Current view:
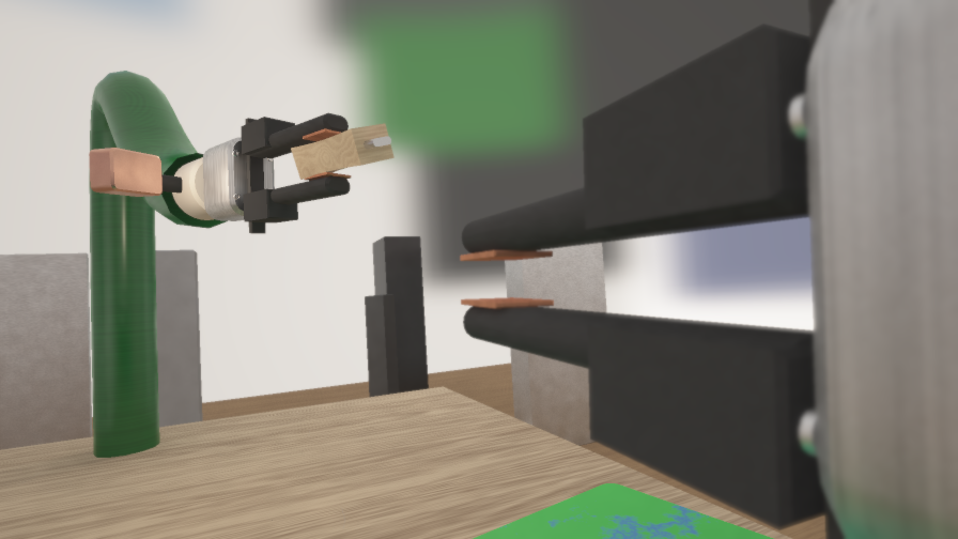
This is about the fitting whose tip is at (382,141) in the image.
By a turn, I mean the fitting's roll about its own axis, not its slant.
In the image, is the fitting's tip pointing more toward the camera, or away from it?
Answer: Toward
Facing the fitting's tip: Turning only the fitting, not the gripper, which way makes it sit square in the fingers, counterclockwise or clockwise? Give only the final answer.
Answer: Clockwise
